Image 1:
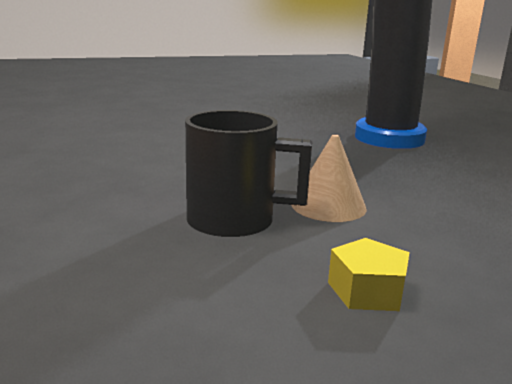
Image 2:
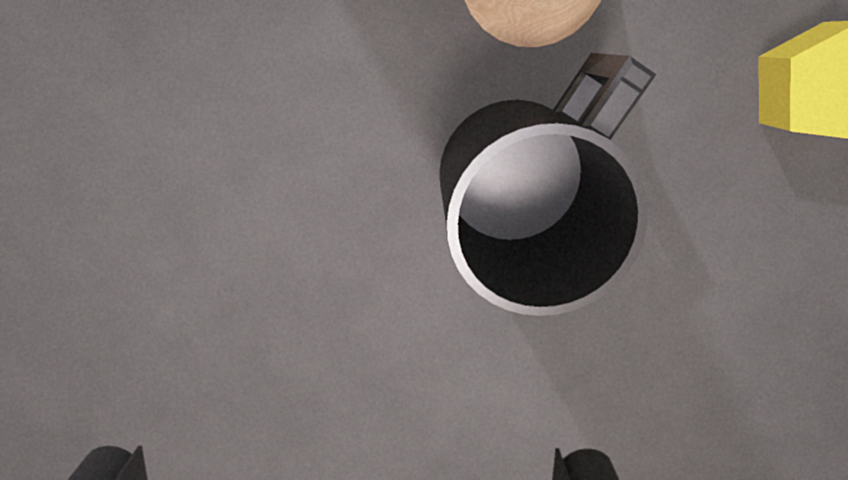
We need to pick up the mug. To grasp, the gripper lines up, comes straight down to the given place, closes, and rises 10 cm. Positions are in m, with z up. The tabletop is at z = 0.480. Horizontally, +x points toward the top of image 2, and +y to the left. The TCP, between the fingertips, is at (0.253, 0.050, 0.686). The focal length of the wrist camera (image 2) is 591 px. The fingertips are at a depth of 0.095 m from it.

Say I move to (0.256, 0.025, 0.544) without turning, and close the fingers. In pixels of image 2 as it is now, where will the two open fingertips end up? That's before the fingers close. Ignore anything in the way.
(371, 209) and (539, 211)

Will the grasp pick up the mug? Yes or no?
Yes
